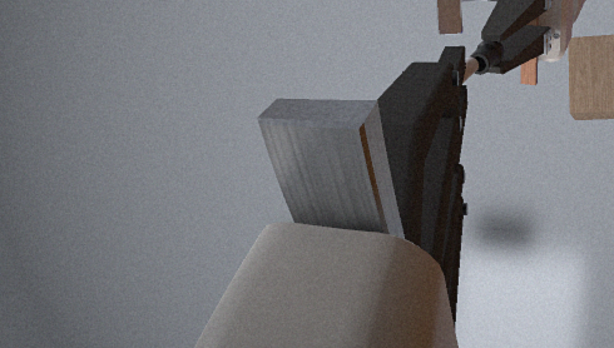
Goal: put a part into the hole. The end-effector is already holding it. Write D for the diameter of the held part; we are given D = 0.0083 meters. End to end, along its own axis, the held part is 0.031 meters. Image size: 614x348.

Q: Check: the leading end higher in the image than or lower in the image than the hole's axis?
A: Higher
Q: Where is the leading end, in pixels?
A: [470, 64]
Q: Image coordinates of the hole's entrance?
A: [478, 64]
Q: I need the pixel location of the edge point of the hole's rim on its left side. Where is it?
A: [470, 63]
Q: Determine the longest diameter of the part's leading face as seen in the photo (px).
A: 16
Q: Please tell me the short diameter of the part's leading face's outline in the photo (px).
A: 14
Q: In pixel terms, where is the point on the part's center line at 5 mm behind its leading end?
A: [467, 67]
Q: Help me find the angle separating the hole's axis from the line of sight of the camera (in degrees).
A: 29
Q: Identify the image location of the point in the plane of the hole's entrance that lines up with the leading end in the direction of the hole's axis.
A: [480, 56]
